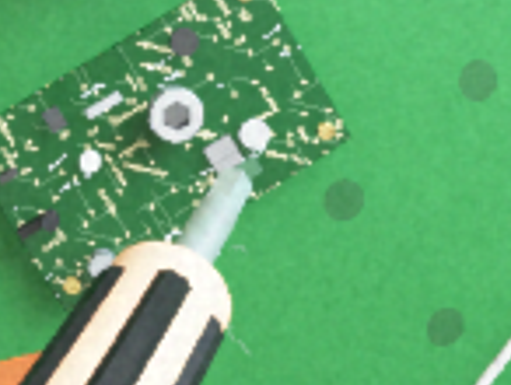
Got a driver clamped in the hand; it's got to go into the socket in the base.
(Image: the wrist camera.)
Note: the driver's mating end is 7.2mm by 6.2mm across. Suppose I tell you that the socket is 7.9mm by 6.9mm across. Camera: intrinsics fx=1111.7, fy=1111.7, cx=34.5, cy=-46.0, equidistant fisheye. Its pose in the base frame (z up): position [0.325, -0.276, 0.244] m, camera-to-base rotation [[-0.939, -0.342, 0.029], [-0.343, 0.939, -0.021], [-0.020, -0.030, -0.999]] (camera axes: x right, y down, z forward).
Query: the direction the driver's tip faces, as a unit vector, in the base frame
[-0.27, -0.46, -0.85]
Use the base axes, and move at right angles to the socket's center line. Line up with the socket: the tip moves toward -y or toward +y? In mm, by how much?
2.1 mm -y
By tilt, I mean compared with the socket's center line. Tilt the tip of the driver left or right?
Left
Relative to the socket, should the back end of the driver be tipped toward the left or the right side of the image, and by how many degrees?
Toward the right side, 24 degrees
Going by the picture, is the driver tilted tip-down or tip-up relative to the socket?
tip-up
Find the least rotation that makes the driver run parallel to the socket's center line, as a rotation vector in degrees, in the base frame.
[28, -16, 0]
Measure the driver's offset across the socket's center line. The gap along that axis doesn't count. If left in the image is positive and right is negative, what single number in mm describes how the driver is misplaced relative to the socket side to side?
-1.6 mm
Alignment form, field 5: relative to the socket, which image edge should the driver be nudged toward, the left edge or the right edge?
Left edge
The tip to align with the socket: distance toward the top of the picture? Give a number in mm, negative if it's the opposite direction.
2.8
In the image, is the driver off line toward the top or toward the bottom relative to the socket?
Toward the bottom
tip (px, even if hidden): (233, 183)
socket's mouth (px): (177, 116)
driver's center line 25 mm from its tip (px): (190, 258)
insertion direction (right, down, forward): [0.02, 0.03, 1.00]
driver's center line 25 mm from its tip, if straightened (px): (258, 210)
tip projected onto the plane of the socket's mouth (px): (183, 127)
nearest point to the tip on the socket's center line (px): (225, 167)
